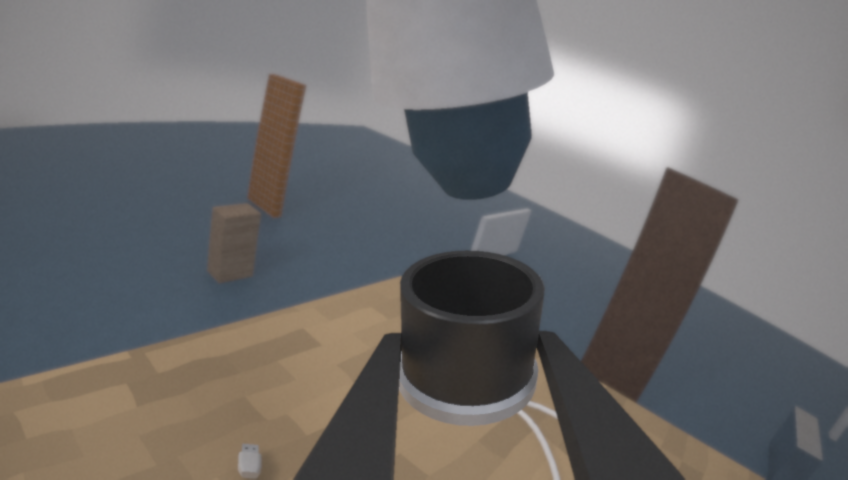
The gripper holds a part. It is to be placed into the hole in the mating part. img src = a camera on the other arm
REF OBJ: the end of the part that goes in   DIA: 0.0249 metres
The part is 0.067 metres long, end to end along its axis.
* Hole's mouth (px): (472, 281)
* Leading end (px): (477, 183)
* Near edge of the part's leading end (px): (477, 199)
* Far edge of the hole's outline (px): (474, 254)
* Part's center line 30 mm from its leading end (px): (457, 44)
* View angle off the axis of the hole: 60.7 degrees
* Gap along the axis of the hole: 23.7 mm
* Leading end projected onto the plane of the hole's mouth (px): (472, 280)
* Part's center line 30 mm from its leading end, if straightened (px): (481, 41)

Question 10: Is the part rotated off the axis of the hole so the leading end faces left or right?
Right

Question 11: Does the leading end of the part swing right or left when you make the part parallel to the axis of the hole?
Left

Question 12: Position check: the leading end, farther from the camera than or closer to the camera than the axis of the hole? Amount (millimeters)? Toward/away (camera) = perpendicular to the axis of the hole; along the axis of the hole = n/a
Farther, 0.2 mm

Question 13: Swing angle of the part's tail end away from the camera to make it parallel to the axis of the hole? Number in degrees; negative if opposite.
8.3

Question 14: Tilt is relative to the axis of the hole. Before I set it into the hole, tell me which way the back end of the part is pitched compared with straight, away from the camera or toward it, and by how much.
Toward the camera by 8.3°
